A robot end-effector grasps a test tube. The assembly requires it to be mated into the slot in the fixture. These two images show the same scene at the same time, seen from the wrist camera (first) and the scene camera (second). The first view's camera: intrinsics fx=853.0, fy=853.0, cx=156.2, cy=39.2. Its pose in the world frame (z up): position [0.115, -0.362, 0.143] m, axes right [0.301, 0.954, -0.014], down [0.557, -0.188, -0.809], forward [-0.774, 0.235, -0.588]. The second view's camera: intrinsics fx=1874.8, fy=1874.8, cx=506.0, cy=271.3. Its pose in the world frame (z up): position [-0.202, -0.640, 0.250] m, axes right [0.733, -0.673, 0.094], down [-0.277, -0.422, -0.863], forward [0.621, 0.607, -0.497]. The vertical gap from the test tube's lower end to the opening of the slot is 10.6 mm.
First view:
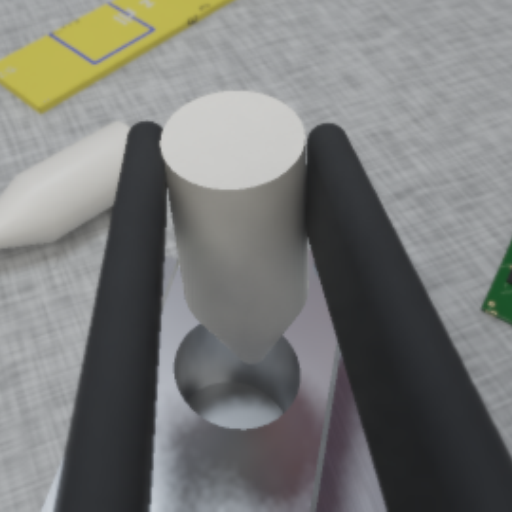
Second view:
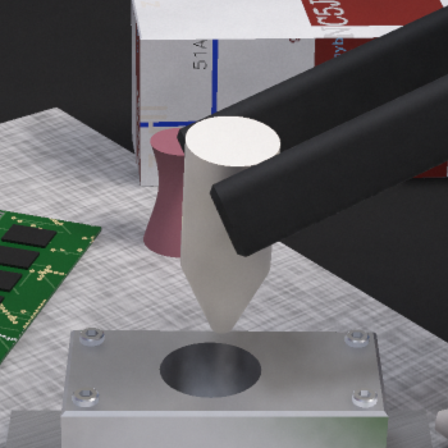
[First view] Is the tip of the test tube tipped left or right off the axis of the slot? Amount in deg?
6 degrees right

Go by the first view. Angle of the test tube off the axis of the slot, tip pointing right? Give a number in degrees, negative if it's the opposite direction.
6

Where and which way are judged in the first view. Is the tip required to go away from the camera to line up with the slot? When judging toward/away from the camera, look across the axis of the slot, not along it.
yes

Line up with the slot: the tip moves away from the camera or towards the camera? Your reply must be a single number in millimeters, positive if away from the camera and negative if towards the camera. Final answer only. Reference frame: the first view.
2.9
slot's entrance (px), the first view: (236, 368)
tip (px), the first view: (251, 350)
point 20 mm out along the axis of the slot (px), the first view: (241, 305)
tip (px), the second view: (221, 326)
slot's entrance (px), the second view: (210, 369)
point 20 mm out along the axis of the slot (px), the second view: (212, 300)
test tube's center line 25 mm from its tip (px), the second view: (226, 244)
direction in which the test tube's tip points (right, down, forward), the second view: [-0.14, 0.81, 0.58]
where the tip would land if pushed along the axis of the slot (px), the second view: (220, 363)
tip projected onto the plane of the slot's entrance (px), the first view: (248, 383)

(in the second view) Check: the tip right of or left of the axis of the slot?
right

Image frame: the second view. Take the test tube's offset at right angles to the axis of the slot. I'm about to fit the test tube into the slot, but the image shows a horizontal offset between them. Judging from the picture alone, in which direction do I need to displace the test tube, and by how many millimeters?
Left, 2.4 mm.
